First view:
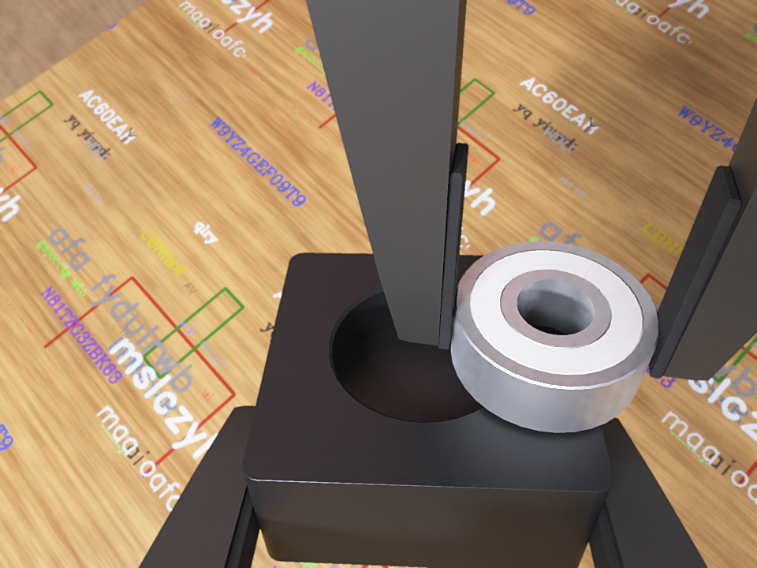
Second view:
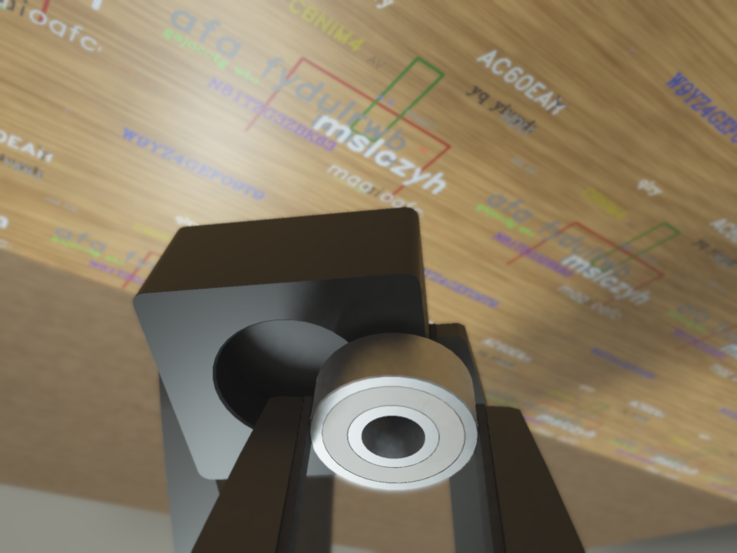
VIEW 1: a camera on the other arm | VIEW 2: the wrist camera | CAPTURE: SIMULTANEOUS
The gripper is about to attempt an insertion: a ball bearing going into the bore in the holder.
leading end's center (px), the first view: (543, 352)
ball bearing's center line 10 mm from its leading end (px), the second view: (393, 429)
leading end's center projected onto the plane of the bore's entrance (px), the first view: (542, 358)
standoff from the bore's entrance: 1.6 mm
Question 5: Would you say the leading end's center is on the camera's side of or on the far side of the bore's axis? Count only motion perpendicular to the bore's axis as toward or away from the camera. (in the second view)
camera's side
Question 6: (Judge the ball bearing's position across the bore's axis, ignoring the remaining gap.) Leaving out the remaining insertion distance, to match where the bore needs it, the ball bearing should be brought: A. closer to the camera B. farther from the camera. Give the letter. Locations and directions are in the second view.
B
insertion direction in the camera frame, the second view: [0.06, -0.54, 0.84]
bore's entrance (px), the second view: (292, 384)
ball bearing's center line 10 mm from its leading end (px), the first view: (553, 314)
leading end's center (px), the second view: (394, 393)
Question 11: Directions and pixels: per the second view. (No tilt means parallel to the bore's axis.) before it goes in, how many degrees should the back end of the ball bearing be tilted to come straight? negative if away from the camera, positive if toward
+2.3°
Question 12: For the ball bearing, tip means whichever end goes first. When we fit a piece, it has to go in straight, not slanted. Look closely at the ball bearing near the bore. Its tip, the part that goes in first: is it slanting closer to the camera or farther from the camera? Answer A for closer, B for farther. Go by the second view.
A
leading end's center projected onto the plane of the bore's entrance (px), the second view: (394, 388)
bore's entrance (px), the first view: (422, 344)
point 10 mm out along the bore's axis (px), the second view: (284, 418)
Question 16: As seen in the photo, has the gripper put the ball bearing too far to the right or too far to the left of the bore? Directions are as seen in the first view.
It has put it too far to the right.
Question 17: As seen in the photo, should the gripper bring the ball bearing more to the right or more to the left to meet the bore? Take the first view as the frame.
It should bring it more to the left.
